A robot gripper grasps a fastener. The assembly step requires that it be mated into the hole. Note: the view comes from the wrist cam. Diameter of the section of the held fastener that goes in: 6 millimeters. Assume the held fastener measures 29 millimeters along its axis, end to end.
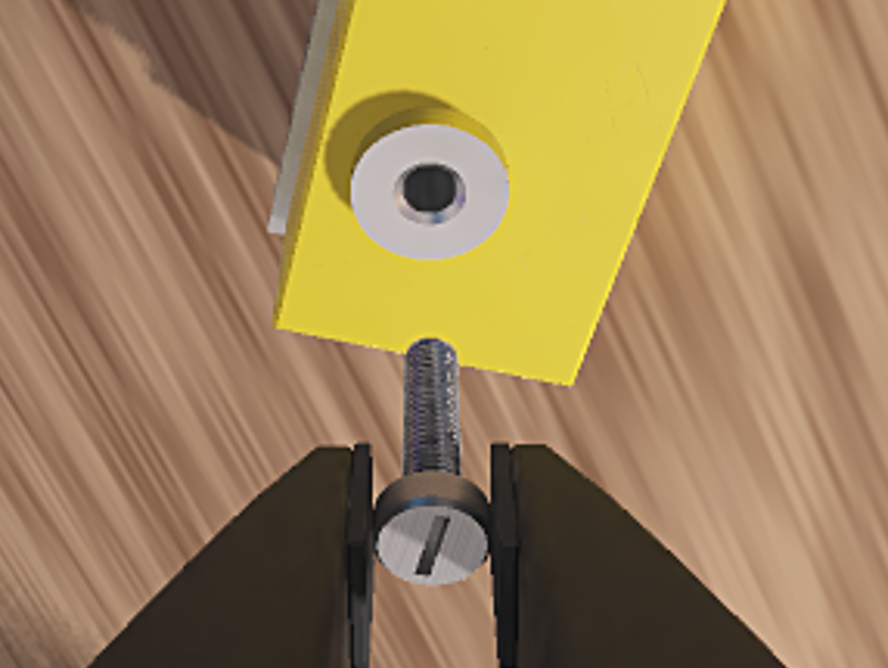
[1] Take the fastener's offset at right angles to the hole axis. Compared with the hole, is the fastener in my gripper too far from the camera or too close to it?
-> It's too close to the camera.
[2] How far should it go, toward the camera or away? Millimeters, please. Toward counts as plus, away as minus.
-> -1 mm
